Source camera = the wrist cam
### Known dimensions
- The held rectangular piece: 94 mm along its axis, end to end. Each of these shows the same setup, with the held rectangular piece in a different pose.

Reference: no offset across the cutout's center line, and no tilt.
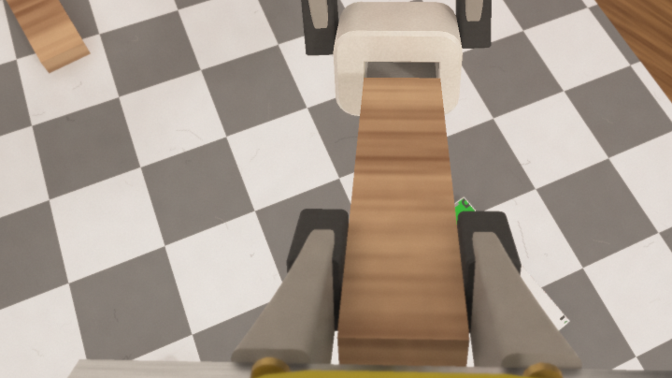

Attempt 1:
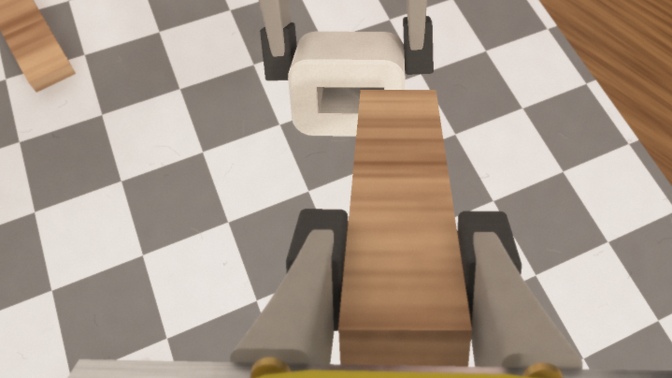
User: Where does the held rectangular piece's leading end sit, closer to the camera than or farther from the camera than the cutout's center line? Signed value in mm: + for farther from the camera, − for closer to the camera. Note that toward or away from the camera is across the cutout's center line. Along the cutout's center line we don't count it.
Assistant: -12
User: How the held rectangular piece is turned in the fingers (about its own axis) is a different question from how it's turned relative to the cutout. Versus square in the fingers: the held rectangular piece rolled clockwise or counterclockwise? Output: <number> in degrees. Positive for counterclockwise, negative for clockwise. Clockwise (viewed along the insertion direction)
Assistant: 0
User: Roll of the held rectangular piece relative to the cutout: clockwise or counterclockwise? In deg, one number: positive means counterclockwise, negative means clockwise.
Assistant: 0
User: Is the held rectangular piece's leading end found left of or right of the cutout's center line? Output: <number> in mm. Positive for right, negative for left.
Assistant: 15
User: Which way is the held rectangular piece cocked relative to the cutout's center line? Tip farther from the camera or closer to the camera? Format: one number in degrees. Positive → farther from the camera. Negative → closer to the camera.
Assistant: 3
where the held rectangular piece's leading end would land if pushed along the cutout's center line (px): (398, 71)

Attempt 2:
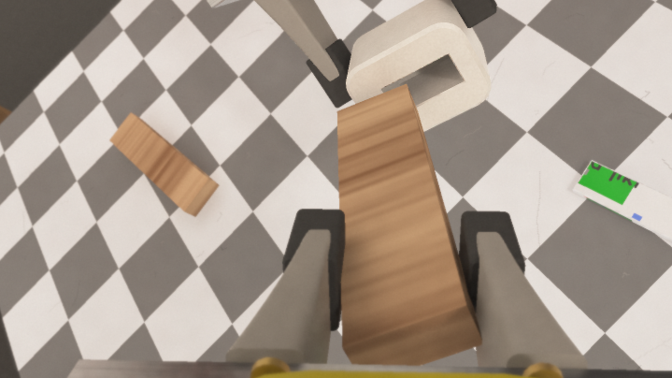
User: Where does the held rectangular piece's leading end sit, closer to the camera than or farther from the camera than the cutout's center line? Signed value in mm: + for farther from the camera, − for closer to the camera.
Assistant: 8
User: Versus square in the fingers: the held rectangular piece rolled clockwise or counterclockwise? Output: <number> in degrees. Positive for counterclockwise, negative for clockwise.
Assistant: 22
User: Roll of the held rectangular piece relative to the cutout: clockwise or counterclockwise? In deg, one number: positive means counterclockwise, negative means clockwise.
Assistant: -10
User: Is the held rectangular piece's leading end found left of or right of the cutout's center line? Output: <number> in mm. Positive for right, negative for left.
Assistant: -13
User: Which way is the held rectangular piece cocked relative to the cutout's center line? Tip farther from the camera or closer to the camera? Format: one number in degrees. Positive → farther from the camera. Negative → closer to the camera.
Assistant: 4
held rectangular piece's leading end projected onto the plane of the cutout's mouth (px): (378, 107)

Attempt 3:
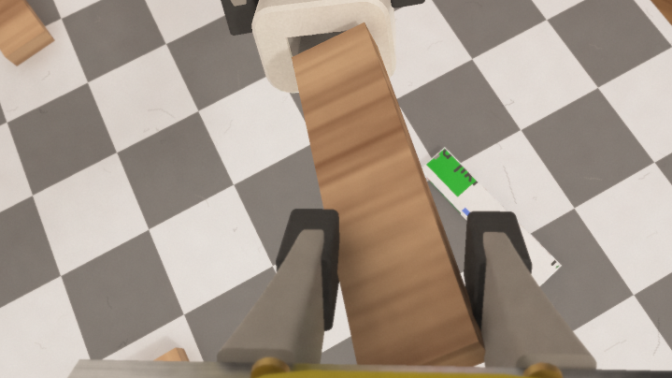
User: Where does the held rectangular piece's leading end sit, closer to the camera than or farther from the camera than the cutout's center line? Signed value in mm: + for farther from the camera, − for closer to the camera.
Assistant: -2
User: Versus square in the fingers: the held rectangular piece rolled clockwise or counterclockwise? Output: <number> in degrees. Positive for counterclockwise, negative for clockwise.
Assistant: 21
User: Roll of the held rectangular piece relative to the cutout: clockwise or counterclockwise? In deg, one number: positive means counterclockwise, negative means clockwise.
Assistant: 15
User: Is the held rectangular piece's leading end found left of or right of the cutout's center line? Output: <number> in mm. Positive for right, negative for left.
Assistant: 2
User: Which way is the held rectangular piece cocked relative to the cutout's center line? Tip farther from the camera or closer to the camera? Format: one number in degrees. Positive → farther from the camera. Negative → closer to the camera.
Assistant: -4
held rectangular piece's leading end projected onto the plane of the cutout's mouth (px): (336, 42)

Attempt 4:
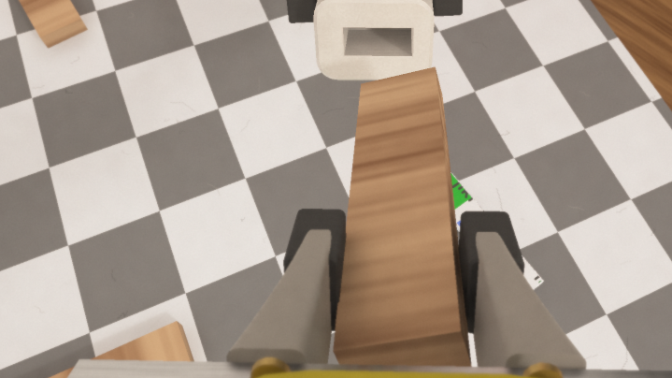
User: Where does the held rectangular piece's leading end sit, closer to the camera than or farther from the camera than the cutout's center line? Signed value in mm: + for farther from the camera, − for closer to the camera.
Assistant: 2
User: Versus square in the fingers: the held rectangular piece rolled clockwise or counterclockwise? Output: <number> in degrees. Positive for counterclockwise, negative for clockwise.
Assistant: 15
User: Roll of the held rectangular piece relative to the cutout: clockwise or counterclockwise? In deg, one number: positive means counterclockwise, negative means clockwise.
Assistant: 15
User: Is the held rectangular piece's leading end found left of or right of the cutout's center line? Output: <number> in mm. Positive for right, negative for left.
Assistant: 8
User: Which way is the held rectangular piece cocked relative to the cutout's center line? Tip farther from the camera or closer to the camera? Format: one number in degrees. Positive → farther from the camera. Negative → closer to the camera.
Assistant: 0
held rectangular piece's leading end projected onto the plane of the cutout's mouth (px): (401, 48)
